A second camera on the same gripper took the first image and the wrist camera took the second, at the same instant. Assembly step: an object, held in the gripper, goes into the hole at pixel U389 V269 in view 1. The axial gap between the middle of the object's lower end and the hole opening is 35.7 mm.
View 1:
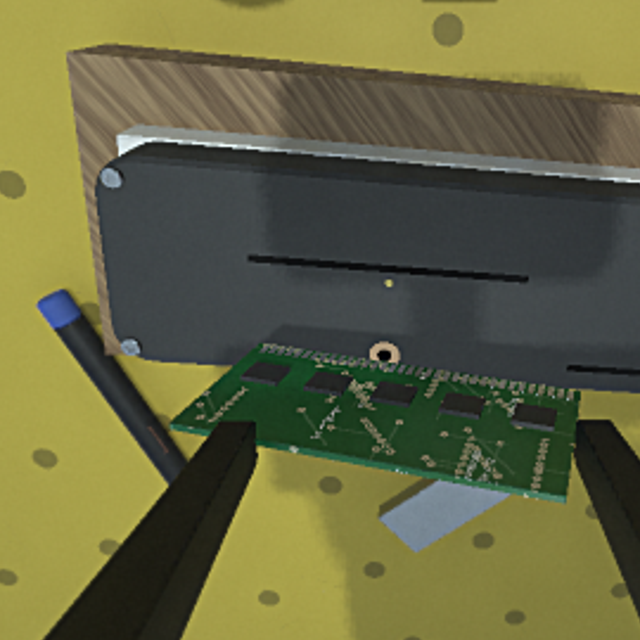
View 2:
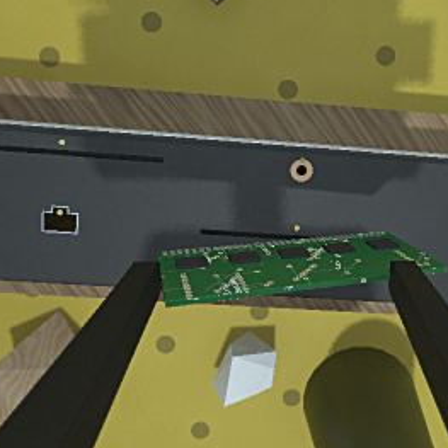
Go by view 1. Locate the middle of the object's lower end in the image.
(412, 368)
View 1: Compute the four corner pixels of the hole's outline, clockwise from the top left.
(251, 254), (524, 275), (523, 282), (252, 262)
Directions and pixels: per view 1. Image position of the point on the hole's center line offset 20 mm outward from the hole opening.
(385, 302)
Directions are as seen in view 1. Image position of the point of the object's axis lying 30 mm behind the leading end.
(362, 448)
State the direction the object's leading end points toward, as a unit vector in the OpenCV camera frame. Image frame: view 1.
[0.24, -0.36, 0.90]
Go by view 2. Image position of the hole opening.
(296, 237)
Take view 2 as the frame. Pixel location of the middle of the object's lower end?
(280, 242)
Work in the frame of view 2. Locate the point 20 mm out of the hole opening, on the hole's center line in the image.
(298, 253)
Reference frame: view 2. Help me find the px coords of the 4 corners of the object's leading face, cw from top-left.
(162, 250), (381, 231), (381, 236), (162, 256)
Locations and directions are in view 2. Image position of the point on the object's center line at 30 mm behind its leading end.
(315, 279)
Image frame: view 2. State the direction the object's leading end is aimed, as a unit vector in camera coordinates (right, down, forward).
[-0.33, -0.15, 0.93]
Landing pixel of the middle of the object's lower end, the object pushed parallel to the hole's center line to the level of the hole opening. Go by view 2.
(278, 216)
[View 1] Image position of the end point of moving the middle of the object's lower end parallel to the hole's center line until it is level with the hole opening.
(415, 297)
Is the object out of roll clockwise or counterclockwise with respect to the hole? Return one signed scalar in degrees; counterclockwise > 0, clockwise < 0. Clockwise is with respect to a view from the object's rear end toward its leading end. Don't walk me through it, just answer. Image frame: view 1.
+4.1
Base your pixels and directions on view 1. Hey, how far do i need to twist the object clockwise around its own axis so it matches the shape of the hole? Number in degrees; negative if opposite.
+4.1
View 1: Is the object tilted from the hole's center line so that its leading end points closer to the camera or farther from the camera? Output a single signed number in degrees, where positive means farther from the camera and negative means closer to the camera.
+1.0
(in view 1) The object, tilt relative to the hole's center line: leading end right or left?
right
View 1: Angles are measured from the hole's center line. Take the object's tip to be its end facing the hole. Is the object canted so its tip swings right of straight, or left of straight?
Right
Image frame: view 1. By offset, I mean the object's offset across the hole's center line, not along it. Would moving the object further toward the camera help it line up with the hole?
Yes
